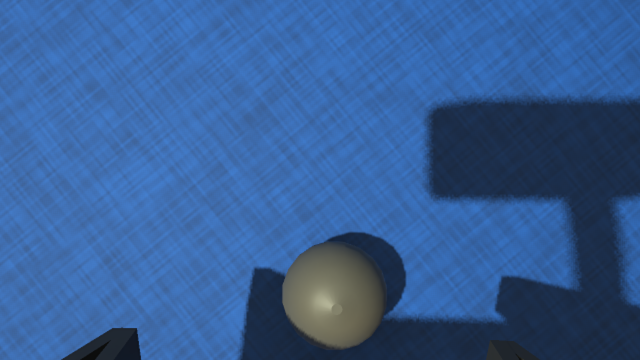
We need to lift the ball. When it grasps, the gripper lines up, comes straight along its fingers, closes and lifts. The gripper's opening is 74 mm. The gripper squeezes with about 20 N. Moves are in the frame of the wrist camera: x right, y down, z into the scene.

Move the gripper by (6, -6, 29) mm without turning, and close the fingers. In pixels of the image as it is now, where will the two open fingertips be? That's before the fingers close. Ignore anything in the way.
(206, 286) and (465, 295)

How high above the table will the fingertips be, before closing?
17 mm

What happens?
It's held firmly, and lifts cleanly.
